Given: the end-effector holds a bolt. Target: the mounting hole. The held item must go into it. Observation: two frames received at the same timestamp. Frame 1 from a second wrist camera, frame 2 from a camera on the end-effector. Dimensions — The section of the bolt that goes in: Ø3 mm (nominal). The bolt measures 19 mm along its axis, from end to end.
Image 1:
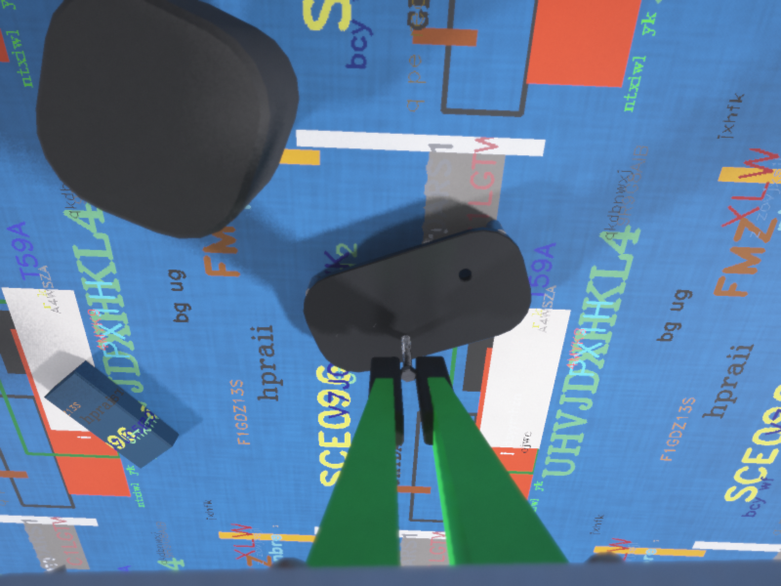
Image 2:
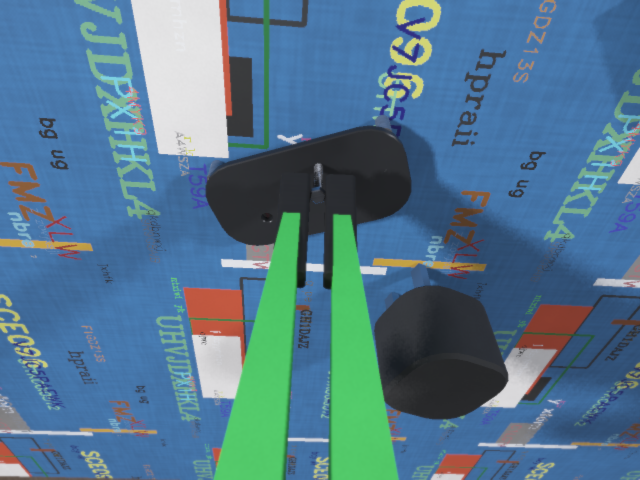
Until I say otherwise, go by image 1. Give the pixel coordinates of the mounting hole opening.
(465, 275)
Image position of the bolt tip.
(405, 338)
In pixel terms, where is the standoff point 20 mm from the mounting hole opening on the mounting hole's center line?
(473, 305)
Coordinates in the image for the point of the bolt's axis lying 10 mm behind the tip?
(406, 356)
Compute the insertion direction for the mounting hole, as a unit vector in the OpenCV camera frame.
[0.01, -0.45, 0.89]
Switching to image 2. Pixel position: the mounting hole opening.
(267, 217)
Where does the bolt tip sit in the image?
(318, 166)
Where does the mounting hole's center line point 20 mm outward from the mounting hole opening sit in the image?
(262, 254)
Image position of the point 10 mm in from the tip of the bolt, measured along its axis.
(318, 181)
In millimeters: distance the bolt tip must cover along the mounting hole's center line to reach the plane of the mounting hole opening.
0.3 mm
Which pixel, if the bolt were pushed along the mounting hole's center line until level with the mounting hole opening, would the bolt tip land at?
(318, 166)
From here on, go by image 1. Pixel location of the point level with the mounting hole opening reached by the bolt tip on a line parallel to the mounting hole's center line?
(405, 338)
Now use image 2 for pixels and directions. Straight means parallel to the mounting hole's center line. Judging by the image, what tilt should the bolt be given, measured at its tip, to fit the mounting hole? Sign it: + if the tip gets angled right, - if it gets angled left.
-2°
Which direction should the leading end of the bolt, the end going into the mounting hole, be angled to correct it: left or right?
left
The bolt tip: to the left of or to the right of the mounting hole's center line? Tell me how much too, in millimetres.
17.3 mm right
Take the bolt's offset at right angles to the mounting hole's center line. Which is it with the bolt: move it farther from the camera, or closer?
Move it farther from the camera, 24.4 mm.
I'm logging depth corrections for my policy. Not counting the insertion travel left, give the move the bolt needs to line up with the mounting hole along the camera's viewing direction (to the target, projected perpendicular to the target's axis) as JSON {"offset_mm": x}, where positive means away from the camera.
{"offset_mm": 24.4}
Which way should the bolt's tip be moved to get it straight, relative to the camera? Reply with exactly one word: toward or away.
toward
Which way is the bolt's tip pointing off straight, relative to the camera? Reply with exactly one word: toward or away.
away
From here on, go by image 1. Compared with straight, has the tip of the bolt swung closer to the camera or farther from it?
closer
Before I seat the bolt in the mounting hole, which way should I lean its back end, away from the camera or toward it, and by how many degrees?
Toward the camera, by 4 degrees.
